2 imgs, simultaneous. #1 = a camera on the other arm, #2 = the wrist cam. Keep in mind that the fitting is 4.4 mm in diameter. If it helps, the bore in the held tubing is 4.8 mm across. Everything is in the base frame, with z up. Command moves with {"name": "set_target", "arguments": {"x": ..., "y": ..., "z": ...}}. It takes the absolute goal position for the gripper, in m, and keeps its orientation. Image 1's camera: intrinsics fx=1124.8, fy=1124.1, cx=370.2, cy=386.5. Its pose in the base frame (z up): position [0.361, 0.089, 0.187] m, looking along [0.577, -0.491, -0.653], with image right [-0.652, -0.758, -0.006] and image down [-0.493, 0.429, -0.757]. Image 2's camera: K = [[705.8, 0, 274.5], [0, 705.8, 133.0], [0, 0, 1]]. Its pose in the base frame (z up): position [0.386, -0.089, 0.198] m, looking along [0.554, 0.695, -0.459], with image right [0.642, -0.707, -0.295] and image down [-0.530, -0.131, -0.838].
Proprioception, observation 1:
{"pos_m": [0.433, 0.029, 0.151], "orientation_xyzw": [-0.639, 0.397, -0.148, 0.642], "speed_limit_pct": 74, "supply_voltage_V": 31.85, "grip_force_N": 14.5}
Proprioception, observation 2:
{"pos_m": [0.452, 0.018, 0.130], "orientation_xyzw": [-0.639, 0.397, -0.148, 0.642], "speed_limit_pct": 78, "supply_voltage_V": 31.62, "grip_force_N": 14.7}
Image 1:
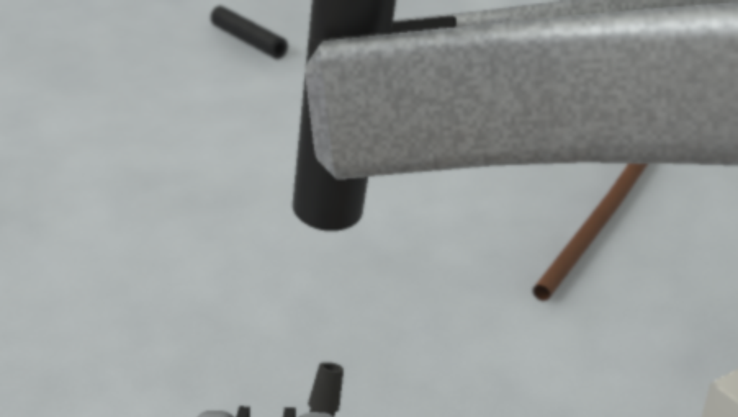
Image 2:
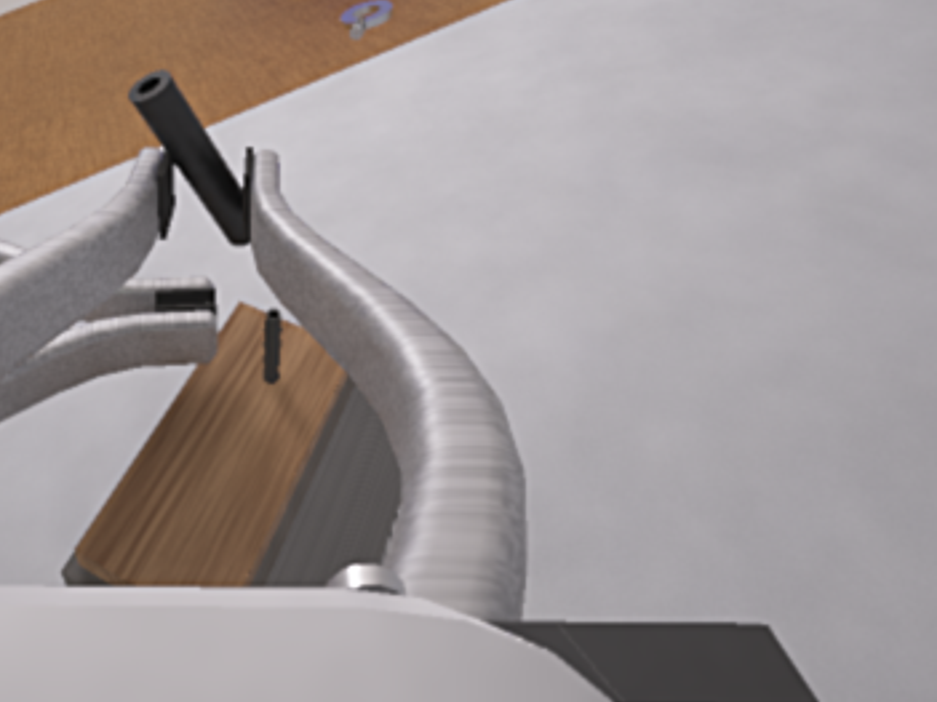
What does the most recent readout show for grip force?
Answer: 14.7 N
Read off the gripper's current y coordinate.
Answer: 0.018 m
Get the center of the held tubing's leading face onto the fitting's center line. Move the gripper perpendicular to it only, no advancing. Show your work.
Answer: Now at [0.452, 0.018, 0.130]
Move by [0.001, -0.007, -0.003]
x: 0.452 + 0.001 = 0.453
y: 0.018 - 0.007 = 0.011
z: 0.130 - 0.003 = 0.127
Answer: {"name": "set_target", "arguments": {"x": 0.453, "y": 0.011, "z": 0.127}}
